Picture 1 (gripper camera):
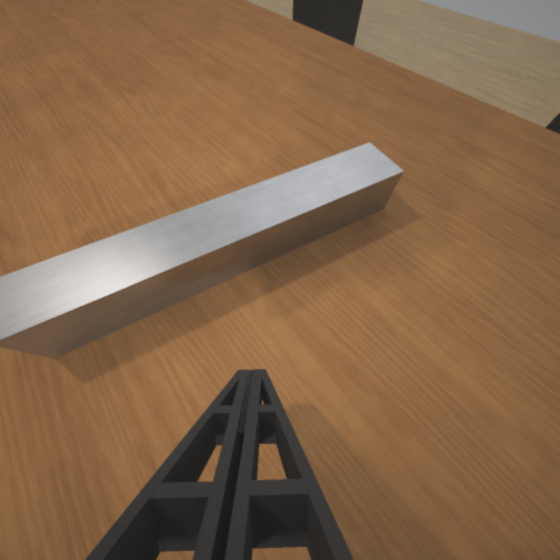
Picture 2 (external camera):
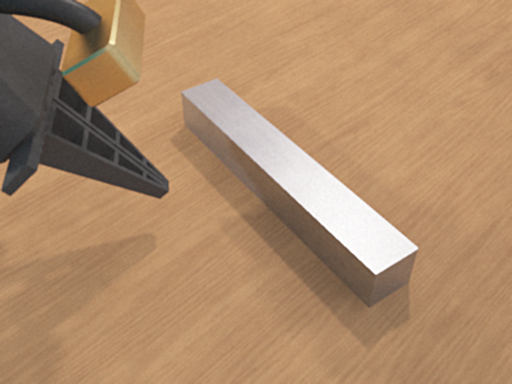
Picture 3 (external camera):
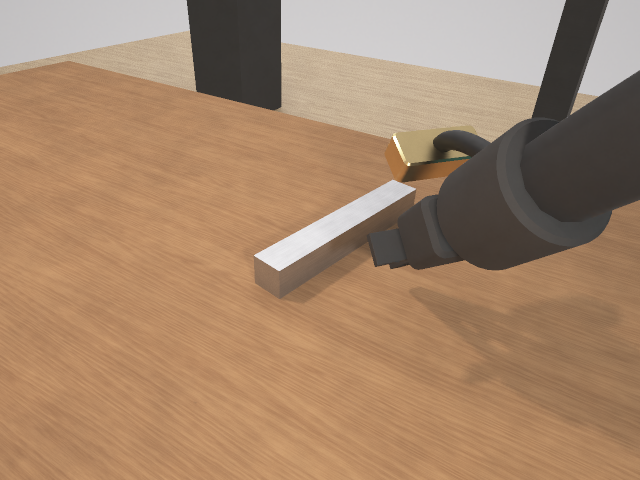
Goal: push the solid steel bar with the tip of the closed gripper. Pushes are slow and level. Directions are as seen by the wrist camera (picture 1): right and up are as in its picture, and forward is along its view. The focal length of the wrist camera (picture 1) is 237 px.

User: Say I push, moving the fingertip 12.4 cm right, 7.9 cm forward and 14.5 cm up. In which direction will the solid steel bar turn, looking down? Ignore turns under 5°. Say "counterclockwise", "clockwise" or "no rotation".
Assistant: no rotation

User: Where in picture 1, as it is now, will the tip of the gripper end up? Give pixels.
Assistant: (435, 133)

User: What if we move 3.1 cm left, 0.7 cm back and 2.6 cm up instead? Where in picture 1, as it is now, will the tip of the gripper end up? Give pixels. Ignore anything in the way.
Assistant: (163, 315)

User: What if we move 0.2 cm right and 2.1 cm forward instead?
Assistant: (261, 361)

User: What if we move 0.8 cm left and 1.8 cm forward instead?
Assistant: (239, 363)

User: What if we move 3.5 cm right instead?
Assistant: (341, 379)

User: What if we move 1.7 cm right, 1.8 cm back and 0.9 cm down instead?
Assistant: (300, 432)

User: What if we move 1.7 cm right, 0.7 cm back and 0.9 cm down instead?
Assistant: (298, 412)
